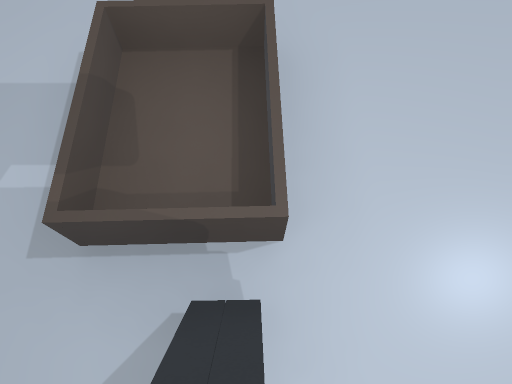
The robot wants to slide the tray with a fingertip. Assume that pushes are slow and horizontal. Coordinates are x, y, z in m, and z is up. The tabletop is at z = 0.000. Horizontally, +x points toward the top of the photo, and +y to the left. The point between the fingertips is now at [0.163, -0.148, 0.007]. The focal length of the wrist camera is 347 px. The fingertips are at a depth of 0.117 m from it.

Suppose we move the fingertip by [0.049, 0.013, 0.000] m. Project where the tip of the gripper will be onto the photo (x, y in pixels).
[199, 194]

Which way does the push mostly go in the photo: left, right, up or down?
up

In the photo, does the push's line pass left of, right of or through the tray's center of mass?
Through it

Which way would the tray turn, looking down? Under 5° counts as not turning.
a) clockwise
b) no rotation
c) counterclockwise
b

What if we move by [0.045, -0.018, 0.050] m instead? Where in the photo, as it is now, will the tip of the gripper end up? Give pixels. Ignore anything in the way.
[286, 129]

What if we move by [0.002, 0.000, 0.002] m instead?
[226, 318]
